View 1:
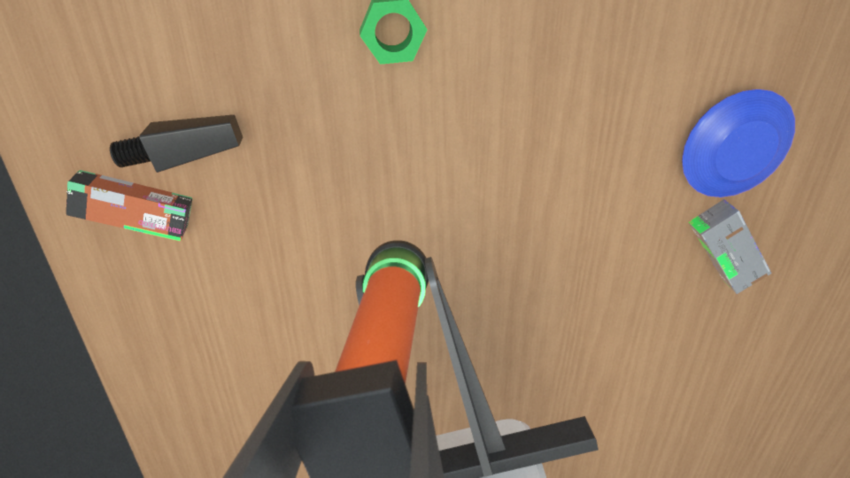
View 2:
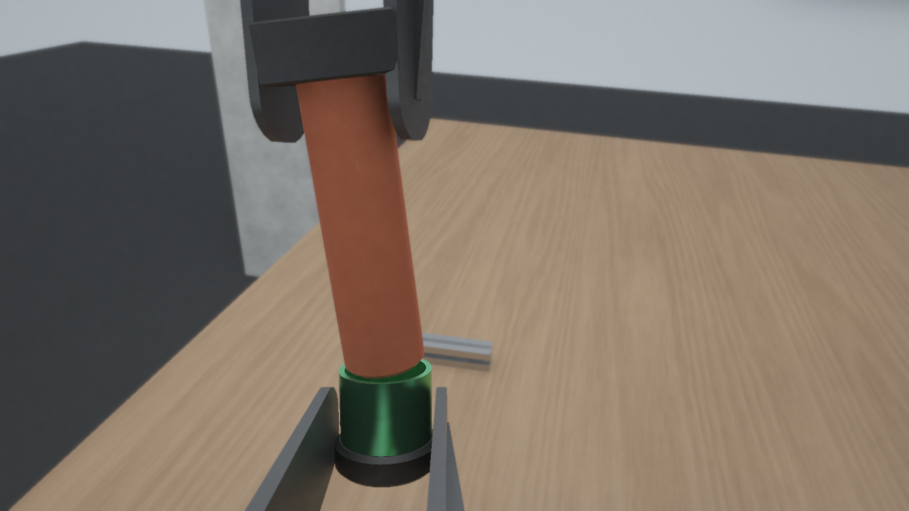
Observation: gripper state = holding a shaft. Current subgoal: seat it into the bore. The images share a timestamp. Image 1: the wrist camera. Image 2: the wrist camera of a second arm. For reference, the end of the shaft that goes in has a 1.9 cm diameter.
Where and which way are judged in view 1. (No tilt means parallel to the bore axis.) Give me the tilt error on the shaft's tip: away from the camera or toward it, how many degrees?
Toward the camera, 11°
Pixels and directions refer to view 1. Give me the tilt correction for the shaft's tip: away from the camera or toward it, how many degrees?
Away from the camera, 11°
